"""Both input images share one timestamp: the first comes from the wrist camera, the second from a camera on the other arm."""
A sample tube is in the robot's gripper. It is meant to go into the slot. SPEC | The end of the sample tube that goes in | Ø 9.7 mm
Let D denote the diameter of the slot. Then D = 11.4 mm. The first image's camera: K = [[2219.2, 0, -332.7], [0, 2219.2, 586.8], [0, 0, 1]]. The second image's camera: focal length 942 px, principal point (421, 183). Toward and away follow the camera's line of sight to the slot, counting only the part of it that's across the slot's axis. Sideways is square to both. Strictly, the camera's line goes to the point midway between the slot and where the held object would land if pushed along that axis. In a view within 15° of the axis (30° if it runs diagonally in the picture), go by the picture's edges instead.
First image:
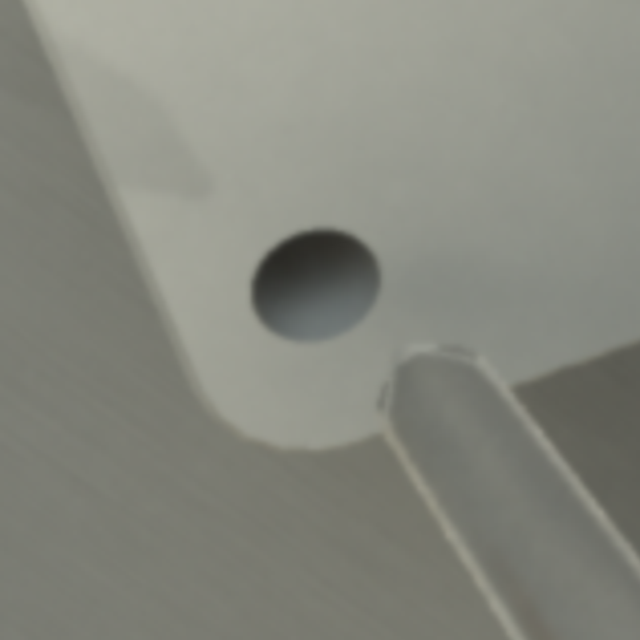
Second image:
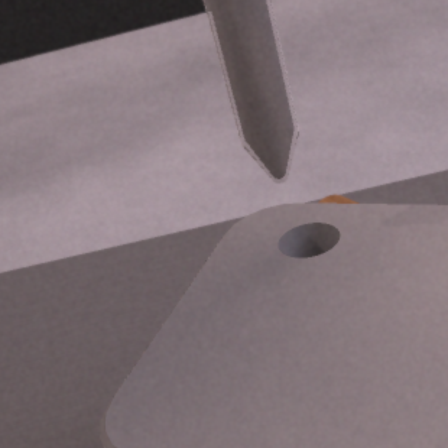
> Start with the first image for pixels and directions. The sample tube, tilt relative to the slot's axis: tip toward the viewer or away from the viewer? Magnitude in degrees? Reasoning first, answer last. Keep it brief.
If it were straight, the sample tube would be seen about 31° from end-on
It's seen about 30° from end-on
Its tail end leans 31 - 30 = 1° toward the viewer, so its tip points away from the viewer
=> 1° away
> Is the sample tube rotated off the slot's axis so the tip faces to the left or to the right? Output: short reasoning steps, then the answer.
Tip at (406, 356)
30 mm back along its center line: (527, 530)
If it were straight, that would be at (487, 557)
The difference has a component of 47.1 px to the right
At about 14.8 px/mm, that's 47.1 / 14.8 = 3.2 mm
Its tail end leans asin(3.2 / 30) = 6° that way, so its tip points to the left
=> left
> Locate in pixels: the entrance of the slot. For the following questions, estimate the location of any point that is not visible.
(315, 286)
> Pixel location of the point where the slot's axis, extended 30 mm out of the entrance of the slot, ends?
(376, 461)
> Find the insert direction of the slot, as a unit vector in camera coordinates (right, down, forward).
[0.08, -0.57, 0.82]
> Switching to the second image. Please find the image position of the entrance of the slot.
(309, 239)
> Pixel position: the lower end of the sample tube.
(280, 179)
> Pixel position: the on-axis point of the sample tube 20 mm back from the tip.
(255, 76)
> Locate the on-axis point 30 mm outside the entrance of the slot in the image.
(277, 89)
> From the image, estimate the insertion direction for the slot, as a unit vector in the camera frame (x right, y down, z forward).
[0.11, 0.86, 0.50]
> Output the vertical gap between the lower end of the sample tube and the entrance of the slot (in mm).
15.7
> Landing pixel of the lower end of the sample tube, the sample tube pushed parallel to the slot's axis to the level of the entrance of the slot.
(297, 255)
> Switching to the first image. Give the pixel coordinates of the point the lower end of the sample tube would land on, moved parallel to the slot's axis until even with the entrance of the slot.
(372, 271)
